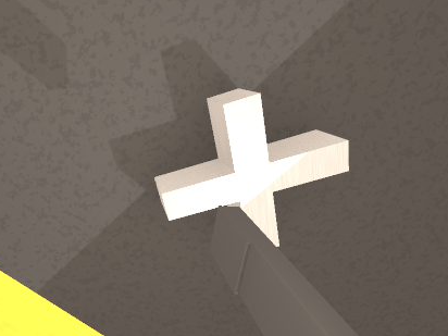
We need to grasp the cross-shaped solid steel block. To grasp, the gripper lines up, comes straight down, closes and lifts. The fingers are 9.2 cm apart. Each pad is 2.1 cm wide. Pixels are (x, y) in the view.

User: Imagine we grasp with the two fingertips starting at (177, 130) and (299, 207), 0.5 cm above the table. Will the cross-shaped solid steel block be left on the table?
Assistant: No.
